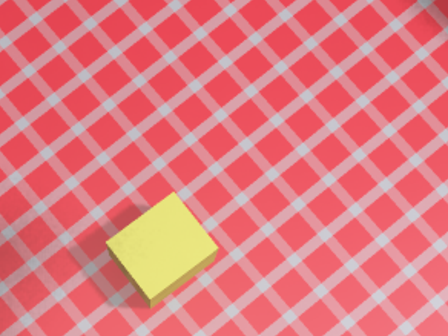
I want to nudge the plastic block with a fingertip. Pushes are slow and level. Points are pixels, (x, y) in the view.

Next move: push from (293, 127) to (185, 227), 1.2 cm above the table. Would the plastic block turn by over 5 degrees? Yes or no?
No
